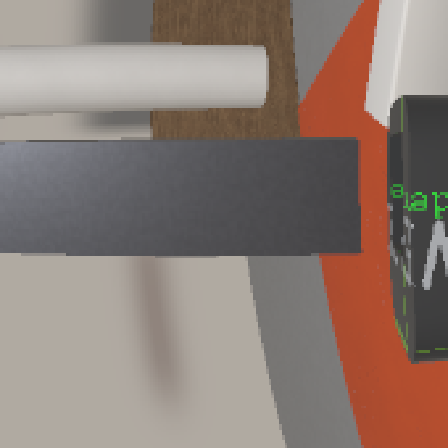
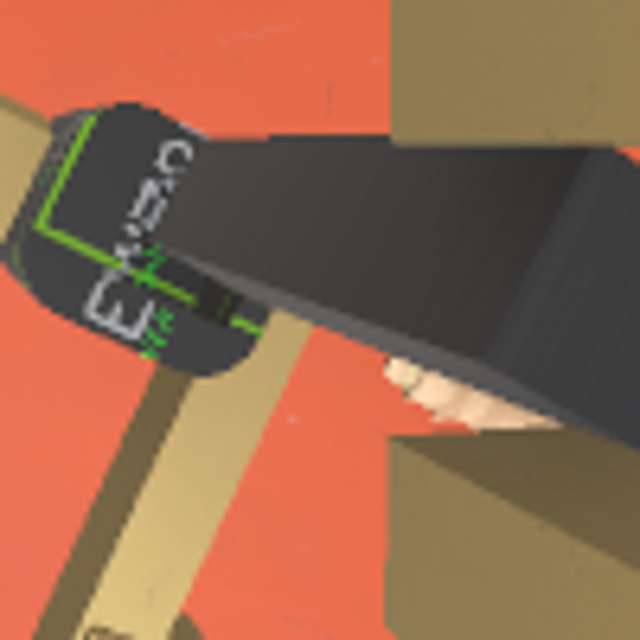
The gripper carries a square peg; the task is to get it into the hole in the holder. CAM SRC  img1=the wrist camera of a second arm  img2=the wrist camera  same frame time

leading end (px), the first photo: x=357, y=191
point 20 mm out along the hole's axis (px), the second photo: x=241, y=262
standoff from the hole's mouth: 4.6 mm
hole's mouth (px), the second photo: x=199, y=248

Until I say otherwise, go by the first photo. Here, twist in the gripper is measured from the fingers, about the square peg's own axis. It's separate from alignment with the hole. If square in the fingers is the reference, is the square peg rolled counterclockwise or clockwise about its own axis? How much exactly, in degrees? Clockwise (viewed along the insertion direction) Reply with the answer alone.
clockwise, 29°
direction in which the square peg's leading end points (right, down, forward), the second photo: [-0.38, -0.04, 0.92]

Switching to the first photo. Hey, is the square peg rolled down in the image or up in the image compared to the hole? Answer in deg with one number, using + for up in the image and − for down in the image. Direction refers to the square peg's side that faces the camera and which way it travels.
-3
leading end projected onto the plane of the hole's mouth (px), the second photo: x=215, y=215
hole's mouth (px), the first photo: x=396, y=193
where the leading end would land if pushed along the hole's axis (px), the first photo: x=392, y=190

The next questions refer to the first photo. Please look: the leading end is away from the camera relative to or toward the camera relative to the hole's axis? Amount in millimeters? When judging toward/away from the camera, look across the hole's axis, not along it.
away, 4.3 mm

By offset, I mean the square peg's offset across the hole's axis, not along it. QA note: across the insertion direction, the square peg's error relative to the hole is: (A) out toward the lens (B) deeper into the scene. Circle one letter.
B
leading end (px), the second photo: x=225, y=217

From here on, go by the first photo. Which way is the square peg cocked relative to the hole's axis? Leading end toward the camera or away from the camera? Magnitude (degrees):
0°

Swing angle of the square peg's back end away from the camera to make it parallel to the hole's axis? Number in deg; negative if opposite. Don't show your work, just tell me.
0
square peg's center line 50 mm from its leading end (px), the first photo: x=10, y=192
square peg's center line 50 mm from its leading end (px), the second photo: x=371, y=249
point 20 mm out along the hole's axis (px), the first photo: x=234, y=195
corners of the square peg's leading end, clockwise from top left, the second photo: x=203, y=136, x=302, y=194, x=247, y=297, x=146, y=241

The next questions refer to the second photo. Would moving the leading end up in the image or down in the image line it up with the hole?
down
